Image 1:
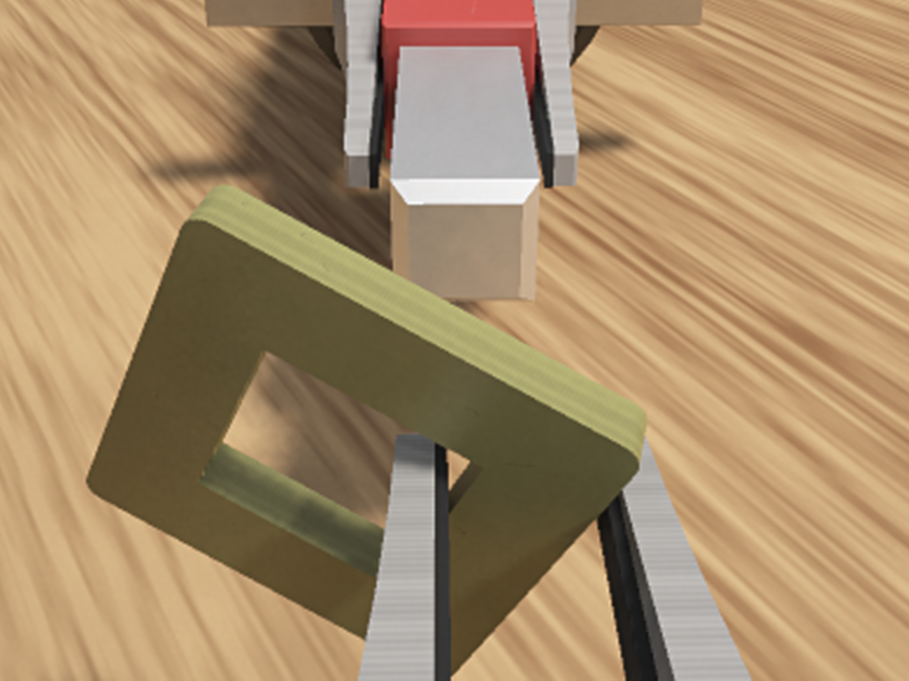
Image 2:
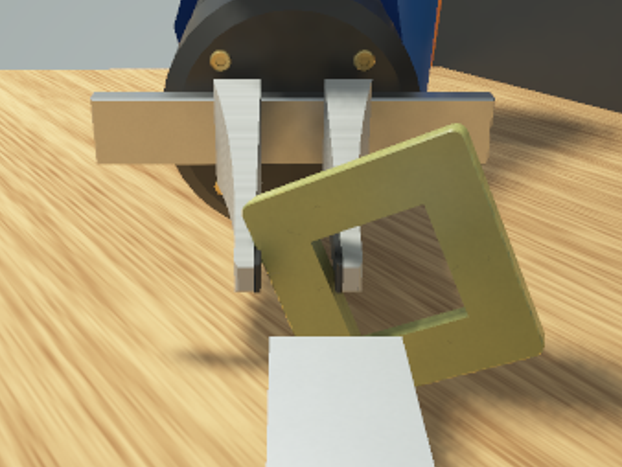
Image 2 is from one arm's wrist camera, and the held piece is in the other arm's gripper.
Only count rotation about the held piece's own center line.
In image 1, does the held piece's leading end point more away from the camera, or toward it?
away

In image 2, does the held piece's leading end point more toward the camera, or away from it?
toward

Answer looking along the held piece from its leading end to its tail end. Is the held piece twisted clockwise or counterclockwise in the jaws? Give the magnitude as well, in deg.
counterclockwise, 24°
